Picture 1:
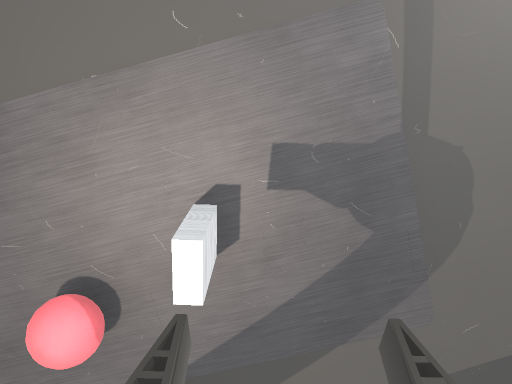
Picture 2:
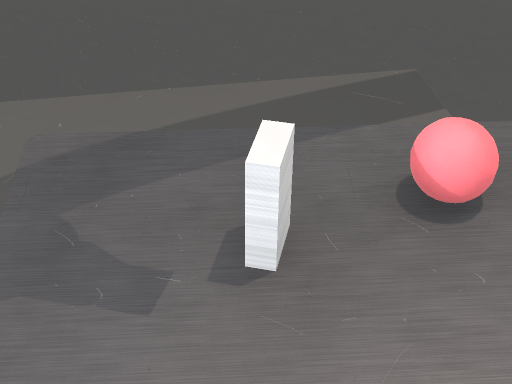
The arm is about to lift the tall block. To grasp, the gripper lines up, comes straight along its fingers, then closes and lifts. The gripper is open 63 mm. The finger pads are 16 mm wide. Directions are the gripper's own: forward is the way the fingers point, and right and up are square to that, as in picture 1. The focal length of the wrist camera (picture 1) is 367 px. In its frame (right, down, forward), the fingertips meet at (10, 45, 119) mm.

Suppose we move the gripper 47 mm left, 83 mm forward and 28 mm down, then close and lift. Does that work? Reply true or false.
true

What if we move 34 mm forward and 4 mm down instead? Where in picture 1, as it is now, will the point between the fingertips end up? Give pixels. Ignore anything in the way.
(281, 264)

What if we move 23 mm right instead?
(357, 333)

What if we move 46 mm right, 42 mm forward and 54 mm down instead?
(367, 325)
